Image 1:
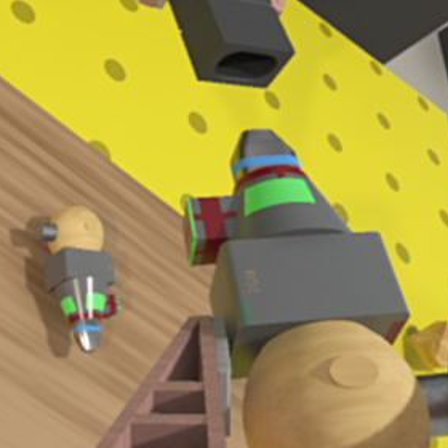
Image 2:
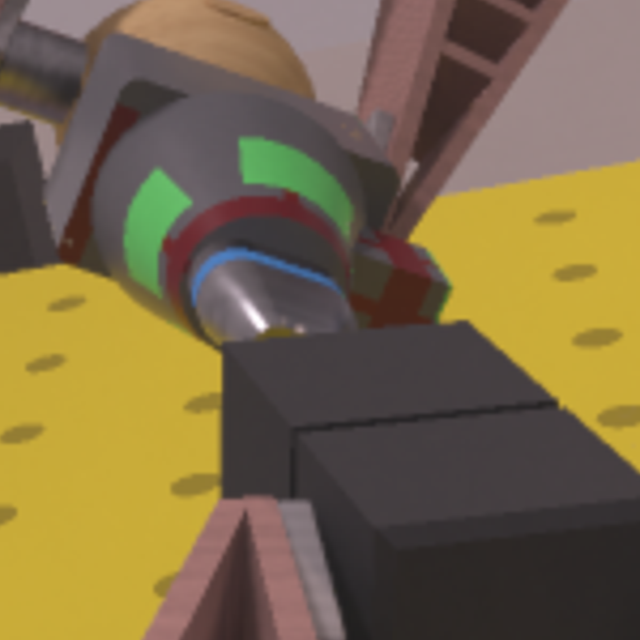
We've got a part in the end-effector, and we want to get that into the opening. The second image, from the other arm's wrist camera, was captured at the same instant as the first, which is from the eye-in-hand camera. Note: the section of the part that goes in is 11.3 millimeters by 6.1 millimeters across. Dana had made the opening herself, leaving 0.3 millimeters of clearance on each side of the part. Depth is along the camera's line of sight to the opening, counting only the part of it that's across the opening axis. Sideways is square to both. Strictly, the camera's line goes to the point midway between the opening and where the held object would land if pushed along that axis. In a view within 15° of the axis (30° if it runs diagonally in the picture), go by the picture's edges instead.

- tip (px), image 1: [256, 135]
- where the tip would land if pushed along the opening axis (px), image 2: [373, 443]
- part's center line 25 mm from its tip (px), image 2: [229, 216]

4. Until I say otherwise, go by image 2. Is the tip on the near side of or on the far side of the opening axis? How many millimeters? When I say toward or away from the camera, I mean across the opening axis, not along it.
2.9 mm to the far side

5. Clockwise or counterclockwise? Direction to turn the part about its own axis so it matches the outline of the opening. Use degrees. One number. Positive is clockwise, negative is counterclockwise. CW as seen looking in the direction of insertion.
21

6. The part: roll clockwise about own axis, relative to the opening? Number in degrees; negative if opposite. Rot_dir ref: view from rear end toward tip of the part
-21
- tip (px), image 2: [294, 354]

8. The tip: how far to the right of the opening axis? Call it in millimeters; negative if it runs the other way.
0.1
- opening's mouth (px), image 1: [246, 66]
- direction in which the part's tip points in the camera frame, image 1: [-0.13, -0.71, 0.69]

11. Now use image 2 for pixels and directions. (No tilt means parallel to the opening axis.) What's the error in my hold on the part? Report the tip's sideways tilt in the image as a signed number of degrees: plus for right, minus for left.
-8°
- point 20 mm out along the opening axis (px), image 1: [285, 158]
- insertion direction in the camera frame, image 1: [-0.25, -0.76, 0.60]

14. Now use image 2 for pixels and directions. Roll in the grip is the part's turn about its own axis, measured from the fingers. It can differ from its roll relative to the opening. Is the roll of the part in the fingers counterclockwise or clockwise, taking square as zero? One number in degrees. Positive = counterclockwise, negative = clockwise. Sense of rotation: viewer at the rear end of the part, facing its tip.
-6
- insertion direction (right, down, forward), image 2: [0.22, 0.17, -0.96]
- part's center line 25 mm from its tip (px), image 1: [291, 264]
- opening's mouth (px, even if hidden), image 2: [343, 412]
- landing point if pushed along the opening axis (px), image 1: [231, 73]

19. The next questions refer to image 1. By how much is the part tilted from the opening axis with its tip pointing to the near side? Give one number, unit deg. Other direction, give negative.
-7

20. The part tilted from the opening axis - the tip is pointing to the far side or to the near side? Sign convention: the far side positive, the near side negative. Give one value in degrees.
7
